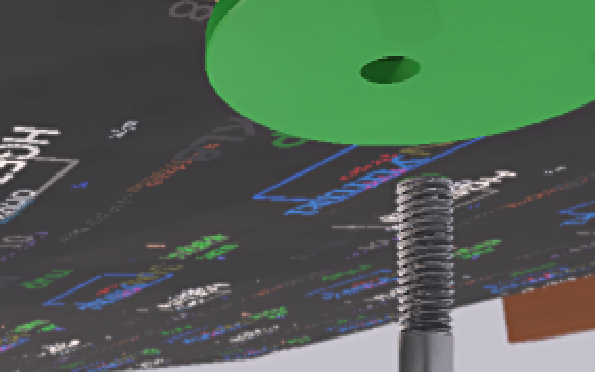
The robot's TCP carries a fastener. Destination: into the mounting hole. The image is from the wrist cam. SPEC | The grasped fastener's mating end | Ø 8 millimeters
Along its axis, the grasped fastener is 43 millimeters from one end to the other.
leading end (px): (424, 182)
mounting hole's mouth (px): (390, 70)
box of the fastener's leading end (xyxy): [396, 174, 452, 190]
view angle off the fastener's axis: 73.6 degrees
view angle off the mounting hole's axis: 65.7 degrees

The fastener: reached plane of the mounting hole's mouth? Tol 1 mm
no
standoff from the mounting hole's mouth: 17.8 mm
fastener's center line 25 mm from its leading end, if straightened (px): (425, 358)
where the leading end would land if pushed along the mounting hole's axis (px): (422, 58)
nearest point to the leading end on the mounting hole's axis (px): (391, 190)

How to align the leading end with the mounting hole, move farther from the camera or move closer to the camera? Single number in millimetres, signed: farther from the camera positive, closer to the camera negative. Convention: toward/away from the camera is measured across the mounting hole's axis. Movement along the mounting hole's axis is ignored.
2.7

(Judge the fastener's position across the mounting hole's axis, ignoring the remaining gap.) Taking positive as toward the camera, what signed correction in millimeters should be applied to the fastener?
-2.7 mm

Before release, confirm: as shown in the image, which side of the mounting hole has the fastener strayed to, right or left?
Right

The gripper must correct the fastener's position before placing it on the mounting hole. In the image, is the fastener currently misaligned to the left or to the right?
To the right
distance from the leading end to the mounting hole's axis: 5.4 mm
